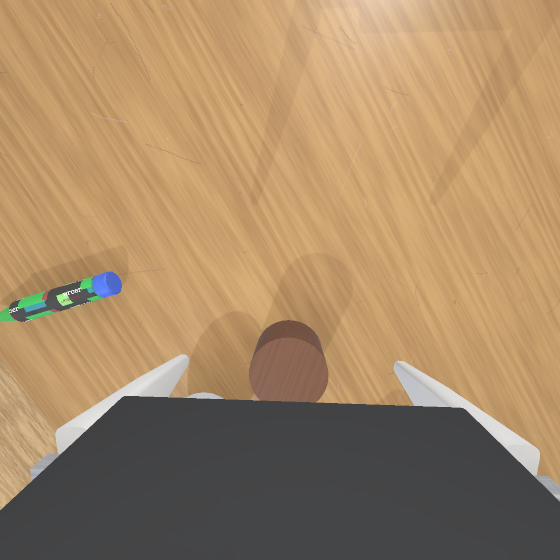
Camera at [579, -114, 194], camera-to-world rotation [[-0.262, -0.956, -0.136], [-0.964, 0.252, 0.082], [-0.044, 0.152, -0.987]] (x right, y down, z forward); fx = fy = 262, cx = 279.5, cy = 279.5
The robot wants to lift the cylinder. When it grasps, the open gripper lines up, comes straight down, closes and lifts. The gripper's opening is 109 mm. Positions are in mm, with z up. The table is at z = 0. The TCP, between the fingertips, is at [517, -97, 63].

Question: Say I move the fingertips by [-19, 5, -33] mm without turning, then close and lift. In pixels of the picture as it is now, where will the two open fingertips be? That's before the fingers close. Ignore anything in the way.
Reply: [209, 364] and [372, 369]

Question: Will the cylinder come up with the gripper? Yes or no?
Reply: Yes

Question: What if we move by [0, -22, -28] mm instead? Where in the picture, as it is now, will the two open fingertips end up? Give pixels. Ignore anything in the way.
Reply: [238, 332] and [412, 336]

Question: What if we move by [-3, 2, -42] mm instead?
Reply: [210, 336] and [367, 340]
